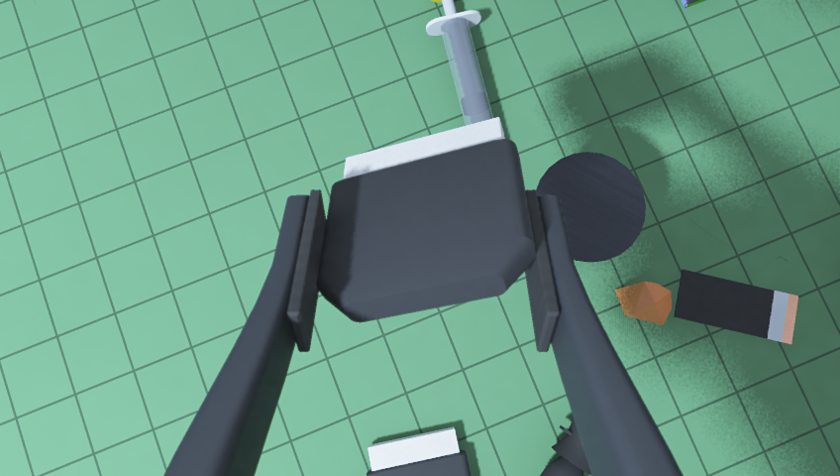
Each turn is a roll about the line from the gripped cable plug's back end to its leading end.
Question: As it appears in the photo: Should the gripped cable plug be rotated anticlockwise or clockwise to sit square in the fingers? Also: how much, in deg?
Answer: Clockwise, 18°
